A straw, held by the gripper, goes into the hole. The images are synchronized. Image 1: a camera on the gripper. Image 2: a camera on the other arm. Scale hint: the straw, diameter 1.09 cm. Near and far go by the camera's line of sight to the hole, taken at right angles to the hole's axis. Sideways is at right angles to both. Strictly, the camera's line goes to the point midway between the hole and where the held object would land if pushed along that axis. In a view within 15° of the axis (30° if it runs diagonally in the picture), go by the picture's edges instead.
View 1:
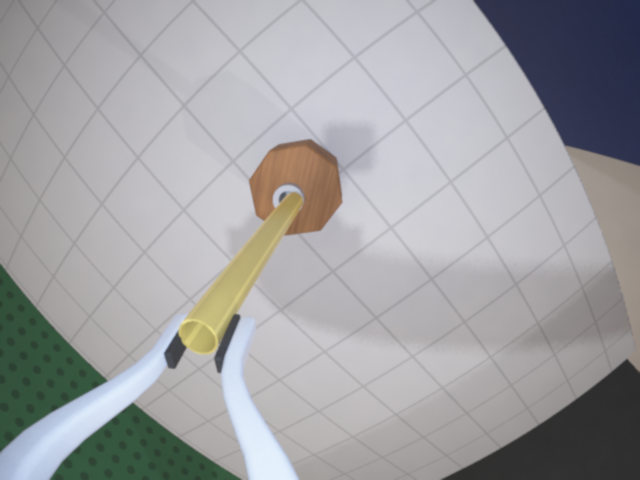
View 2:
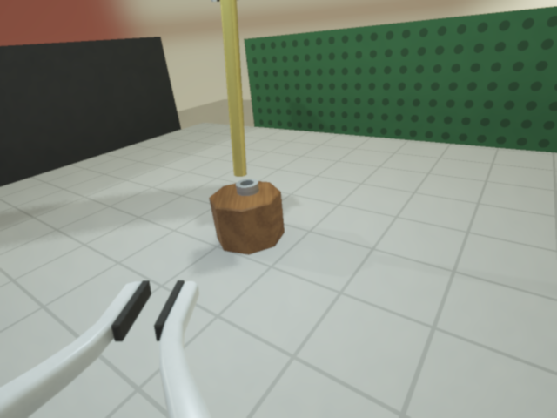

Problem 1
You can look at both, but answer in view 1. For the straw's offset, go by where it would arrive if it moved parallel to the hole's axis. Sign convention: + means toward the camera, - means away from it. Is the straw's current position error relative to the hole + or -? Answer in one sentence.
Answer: The error is +.
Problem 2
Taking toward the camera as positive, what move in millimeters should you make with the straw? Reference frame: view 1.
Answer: -3.7 mm
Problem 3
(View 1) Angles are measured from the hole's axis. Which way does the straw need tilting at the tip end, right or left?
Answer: Left
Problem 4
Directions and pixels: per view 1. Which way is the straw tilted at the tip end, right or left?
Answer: Right
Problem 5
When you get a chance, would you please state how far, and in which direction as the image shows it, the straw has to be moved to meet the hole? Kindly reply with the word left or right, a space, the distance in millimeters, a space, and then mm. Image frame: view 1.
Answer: left 3.4 mm
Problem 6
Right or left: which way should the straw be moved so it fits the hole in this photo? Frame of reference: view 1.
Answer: left
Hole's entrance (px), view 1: (288,200)
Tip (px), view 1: (293,201)
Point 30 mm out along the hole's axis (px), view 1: (281,214)
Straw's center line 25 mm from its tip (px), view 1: (285,213)
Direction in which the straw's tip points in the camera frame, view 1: [0.08, -0.35, 0.94]
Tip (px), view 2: (240,174)
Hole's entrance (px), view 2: (246,183)
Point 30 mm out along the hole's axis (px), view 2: (242,148)
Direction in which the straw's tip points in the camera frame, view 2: [0.01, 0.89, 0.45]
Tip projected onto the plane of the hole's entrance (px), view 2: (241,184)
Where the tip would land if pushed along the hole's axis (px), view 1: (295,197)
